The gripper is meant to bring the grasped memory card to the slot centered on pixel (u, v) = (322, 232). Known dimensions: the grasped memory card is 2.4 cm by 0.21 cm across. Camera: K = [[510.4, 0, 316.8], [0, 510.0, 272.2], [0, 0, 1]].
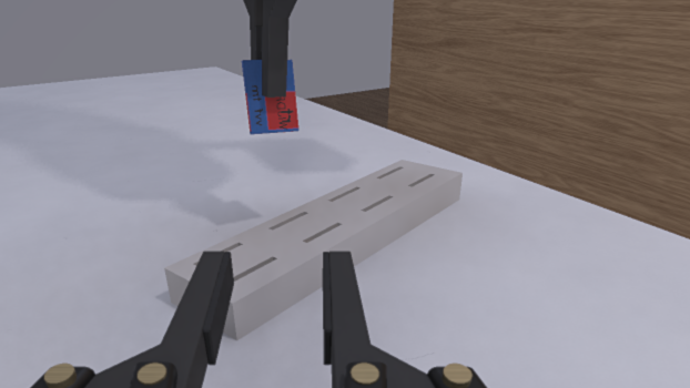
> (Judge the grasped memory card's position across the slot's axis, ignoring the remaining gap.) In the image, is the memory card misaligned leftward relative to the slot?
Yes
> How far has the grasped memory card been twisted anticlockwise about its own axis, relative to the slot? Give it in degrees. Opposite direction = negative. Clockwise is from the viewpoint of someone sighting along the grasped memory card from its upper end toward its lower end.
-22
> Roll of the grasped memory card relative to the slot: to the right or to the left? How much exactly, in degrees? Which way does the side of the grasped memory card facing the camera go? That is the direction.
Left, 22°
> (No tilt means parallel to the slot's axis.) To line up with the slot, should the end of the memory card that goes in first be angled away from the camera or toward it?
away
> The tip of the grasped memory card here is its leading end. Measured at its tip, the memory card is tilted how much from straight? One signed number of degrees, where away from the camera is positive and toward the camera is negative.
-17°
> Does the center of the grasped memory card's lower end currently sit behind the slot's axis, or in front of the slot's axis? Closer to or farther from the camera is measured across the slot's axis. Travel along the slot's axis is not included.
Behind
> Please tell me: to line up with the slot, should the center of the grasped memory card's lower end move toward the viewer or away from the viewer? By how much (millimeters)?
Toward, 31.9 mm
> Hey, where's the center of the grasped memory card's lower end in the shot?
(275, 132)
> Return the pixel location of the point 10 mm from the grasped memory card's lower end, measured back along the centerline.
(272, 110)
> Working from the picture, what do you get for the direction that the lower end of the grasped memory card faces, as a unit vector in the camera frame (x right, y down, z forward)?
[0.09, 0.97, 0.22]
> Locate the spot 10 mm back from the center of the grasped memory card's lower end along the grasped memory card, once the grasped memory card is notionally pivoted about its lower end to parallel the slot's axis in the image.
(273, 110)
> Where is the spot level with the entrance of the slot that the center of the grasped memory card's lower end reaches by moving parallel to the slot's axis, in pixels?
(279, 206)
